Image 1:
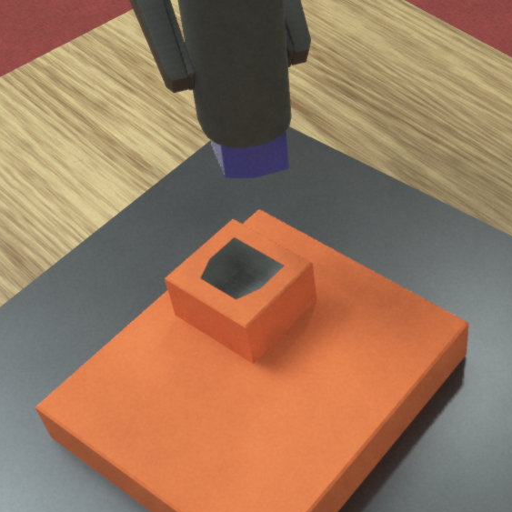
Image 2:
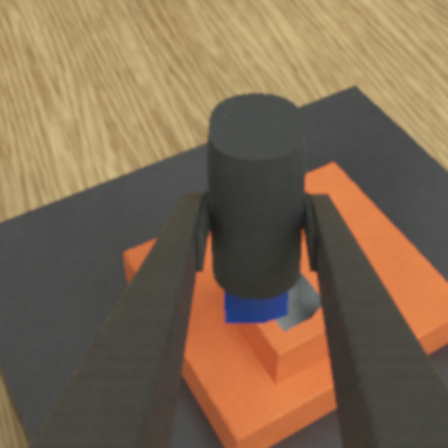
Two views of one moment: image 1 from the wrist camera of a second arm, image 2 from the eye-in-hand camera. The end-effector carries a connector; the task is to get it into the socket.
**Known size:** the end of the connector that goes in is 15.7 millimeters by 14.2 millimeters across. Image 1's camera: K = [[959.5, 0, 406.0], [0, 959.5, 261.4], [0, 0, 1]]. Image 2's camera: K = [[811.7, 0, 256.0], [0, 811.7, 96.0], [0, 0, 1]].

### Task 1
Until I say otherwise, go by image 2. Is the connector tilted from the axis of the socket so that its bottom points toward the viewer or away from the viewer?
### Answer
toward
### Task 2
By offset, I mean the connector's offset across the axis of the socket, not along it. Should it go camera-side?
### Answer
No.
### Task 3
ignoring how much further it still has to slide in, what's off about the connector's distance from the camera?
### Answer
it's too close
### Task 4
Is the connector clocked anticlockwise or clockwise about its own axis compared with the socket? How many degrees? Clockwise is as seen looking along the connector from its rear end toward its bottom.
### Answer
31 deg clockwise
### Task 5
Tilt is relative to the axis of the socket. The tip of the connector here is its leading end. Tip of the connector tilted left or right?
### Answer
Right
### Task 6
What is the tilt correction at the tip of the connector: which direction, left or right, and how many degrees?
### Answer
Left, 2°
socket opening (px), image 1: (238,269)
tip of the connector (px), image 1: (248,154)
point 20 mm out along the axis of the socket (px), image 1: (226,210)
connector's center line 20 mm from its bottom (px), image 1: (240,87)
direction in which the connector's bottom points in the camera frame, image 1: [-0.04, 0.64, 0.77]
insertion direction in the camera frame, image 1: [0.00, 0.66, 0.75]
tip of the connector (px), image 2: (256,296)
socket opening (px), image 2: (290,297)
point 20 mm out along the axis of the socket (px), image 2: (295,249)
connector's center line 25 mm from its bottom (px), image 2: (256,221)
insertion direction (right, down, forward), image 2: [-0.03, 0.76, 0.65]
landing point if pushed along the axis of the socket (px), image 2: (254,346)
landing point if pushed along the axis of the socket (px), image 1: (258,216)
